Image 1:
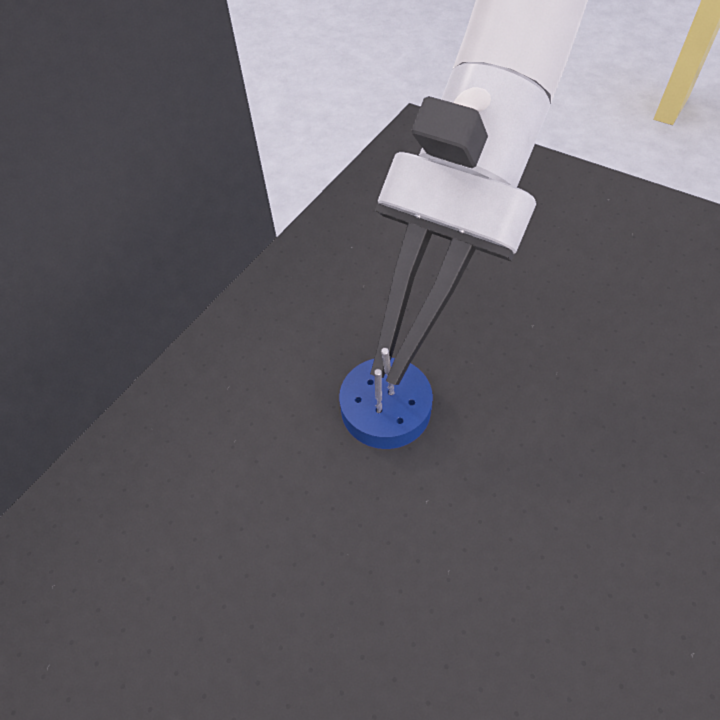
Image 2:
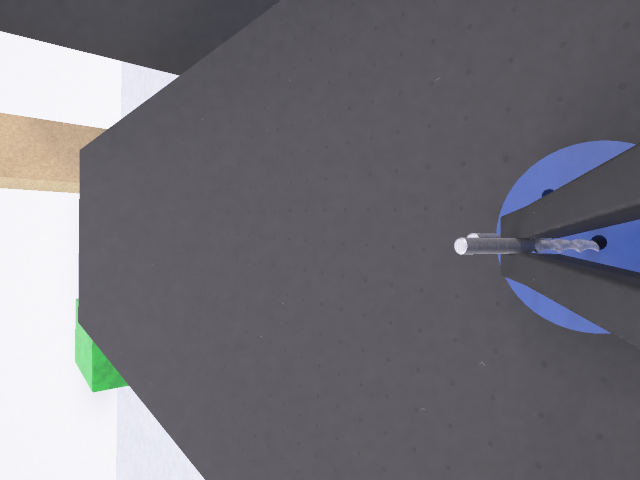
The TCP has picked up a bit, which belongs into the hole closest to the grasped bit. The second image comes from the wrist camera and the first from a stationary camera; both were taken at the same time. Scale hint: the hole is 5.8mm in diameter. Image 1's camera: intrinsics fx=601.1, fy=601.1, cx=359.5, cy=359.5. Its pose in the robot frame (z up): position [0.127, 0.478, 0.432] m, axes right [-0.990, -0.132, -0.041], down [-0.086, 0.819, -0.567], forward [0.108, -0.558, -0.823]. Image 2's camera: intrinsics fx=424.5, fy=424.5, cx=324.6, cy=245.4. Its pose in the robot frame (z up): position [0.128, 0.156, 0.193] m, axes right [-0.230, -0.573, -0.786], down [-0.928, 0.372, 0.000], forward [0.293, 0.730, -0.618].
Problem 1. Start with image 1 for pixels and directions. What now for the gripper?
Tilt the bit's back end 4° right and 7° away from the camera, pivoting on its leading end. Shift the bit 0.7 mm left and 1.6 mm away from the camera. Then slide it straight in.
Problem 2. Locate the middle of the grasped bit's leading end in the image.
(391, 393)
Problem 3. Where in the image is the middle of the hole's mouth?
(390, 392)
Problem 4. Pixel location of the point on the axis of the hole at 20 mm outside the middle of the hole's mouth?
(390, 379)
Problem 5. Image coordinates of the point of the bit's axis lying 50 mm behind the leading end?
(387, 366)
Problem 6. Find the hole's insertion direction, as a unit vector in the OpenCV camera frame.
[0.04, 0.57, 0.82]
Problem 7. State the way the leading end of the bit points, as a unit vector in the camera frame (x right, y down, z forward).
[0.11, 0.46, 0.88]
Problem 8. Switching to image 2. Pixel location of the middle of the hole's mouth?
(598, 242)
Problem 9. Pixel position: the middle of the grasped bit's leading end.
(594, 245)
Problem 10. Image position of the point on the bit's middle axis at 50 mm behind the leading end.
(513, 245)
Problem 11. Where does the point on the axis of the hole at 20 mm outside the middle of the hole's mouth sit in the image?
(577, 242)
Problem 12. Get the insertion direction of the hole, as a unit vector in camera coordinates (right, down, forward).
[0.79, 0.00, 0.62]
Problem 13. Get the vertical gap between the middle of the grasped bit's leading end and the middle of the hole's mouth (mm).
0.4 mm
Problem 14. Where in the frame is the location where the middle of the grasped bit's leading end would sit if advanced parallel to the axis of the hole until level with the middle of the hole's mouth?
(595, 245)
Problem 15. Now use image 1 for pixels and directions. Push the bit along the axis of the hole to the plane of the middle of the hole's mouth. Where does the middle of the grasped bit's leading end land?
(391, 393)
